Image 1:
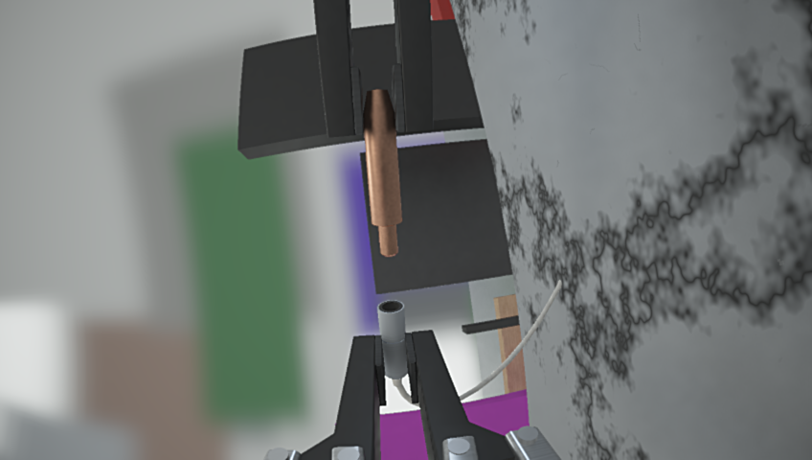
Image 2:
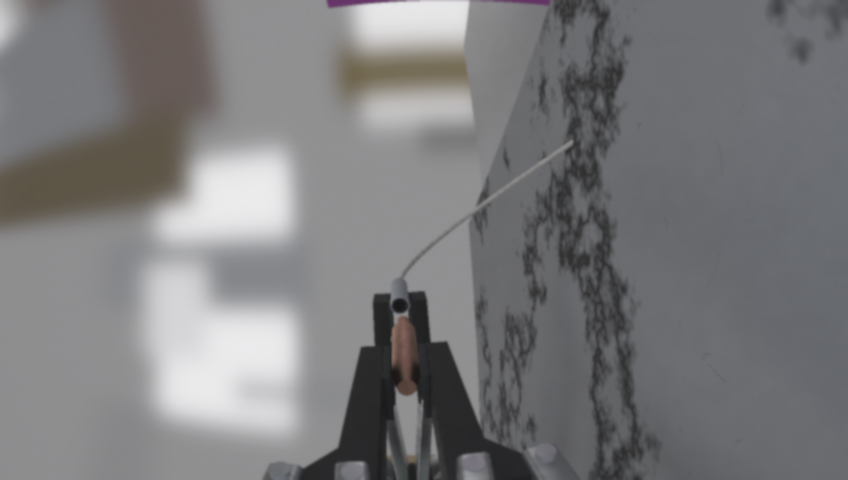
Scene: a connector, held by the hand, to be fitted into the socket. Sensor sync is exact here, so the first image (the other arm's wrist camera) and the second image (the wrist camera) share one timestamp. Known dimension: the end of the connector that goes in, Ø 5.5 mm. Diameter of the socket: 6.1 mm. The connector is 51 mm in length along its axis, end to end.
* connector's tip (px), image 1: [389, 254]
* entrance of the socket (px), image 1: [390, 306]
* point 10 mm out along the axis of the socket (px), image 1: [388, 280]
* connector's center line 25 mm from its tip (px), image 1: [383, 176]
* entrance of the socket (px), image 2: [400, 305]
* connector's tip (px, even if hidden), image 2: [403, 320]
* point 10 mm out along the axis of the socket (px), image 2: [400, 314]
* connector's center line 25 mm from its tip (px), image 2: [404, 348]
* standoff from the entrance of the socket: 18.7 mm
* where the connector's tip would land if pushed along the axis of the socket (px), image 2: [402, 304]
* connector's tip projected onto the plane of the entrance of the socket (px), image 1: [393, 305]
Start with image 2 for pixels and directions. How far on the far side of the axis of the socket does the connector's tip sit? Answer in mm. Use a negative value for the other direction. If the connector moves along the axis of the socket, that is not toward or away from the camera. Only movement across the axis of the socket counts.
-0.7
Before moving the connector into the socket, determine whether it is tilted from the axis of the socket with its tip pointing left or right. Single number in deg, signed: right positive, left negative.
0.2
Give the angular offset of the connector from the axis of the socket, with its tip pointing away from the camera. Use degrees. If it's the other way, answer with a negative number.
-0.1
